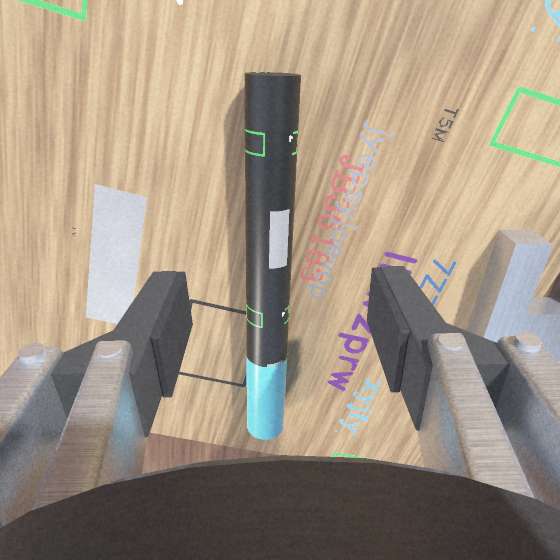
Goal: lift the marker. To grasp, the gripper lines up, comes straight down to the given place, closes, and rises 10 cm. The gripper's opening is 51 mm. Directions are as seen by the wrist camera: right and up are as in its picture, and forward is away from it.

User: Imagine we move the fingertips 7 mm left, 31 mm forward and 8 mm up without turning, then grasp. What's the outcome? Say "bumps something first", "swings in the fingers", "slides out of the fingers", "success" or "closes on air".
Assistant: success

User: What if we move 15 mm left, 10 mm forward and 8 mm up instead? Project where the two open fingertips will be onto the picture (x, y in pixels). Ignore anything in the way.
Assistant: (148, 271) and (314, 268)

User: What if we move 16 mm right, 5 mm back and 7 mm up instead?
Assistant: (244, 272) and (431, 268)

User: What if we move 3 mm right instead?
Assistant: (200, 298) and (379, 294)

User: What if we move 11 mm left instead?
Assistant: (152, 298) and (331, 294)

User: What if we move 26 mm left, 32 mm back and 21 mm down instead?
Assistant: (29, 404) and (274, 399)

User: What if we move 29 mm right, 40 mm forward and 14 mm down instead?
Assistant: (288, 331) and (423, 328)
